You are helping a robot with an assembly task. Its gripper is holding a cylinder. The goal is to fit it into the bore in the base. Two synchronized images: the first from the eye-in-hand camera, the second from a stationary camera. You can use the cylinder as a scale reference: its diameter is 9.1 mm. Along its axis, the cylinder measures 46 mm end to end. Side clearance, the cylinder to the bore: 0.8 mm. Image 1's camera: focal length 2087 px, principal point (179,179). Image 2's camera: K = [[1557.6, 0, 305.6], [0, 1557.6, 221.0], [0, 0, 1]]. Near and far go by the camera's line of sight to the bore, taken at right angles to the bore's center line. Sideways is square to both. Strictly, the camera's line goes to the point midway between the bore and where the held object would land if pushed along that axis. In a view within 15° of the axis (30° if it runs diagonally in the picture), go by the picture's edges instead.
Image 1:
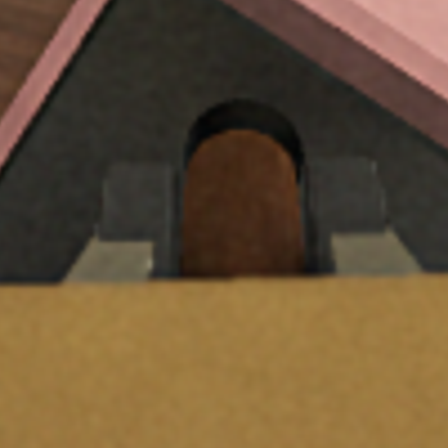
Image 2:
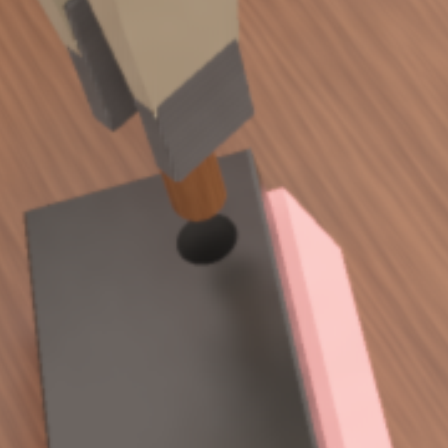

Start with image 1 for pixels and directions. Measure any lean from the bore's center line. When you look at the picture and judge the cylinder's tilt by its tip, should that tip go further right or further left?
The tip should go further right.

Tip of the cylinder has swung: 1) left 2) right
1

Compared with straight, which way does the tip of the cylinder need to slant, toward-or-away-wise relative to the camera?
Toward the camera

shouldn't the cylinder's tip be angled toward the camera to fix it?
yes

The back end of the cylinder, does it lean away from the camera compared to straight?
No

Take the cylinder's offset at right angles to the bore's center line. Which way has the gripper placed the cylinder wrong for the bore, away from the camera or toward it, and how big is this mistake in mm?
Toward the camera, 1.4 mm.

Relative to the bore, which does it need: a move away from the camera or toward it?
away
